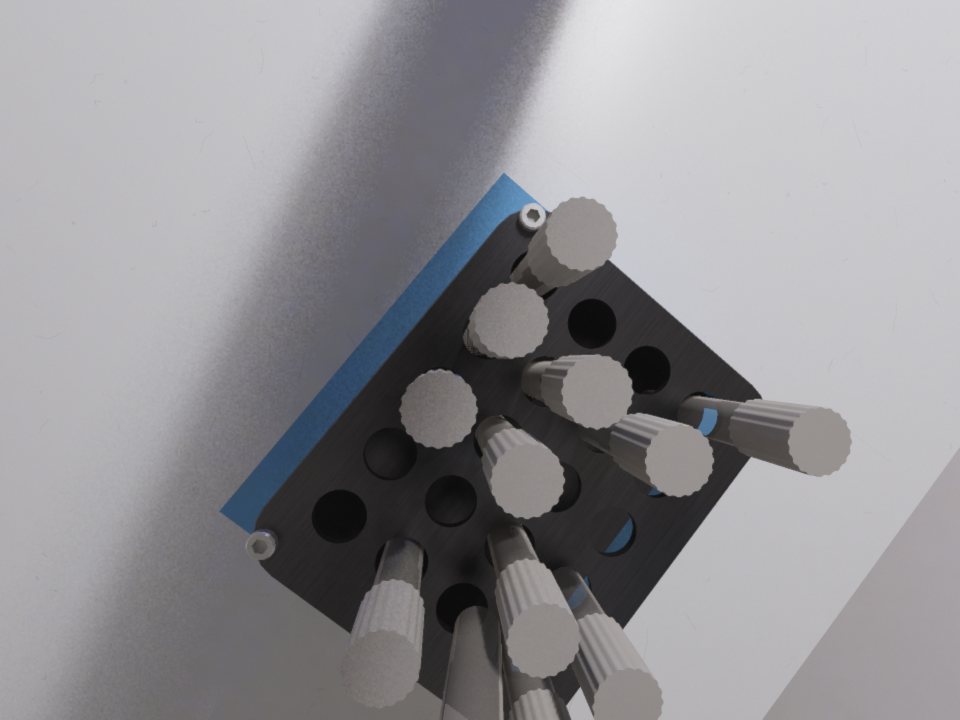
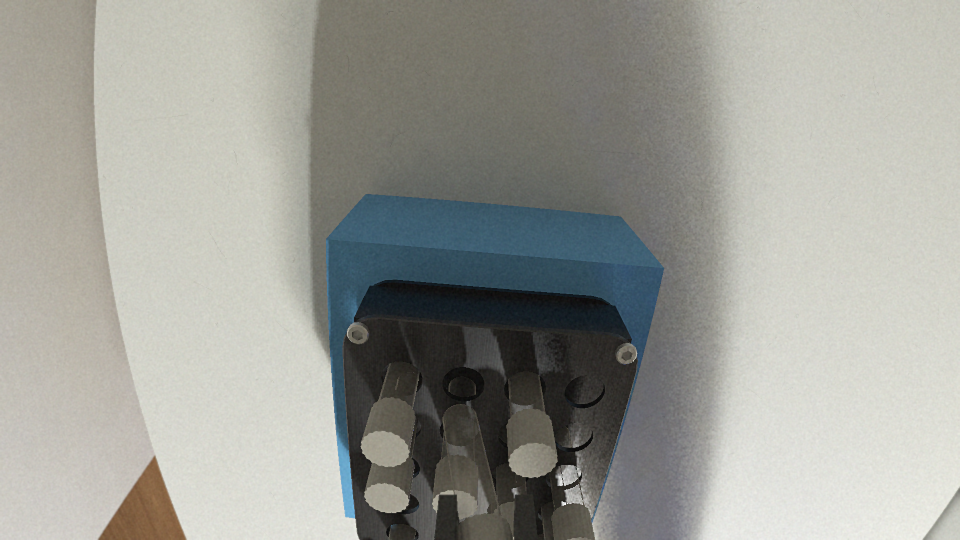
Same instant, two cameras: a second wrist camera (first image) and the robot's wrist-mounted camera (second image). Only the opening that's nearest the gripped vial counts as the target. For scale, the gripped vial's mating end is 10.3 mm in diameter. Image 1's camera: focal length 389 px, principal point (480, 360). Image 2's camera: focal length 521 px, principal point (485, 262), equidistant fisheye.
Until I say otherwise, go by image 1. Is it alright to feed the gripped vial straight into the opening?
Not yet. Tilt the gripped vial's back end 7° right and 6° away from the camera, pivoting on its tip. Move the gripped vial 3.2 mm left and 2.4 mm away from the camera. Then slide it straight in.
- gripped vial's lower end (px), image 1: (477, 627)
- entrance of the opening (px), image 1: (462, 608)
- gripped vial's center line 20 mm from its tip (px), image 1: (473, 697)
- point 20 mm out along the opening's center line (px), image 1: (467, 672)
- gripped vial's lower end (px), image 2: (459, 416)
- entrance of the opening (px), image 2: (463, 384)
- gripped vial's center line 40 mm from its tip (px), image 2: (479, 516)
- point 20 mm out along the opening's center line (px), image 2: (460, 425)
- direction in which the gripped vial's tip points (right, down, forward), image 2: [-0.16, -0.36, 0.92]
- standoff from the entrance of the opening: 11.2 mm
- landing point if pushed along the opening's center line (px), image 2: (460, 394)
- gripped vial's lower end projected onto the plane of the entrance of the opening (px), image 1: (473, 597)
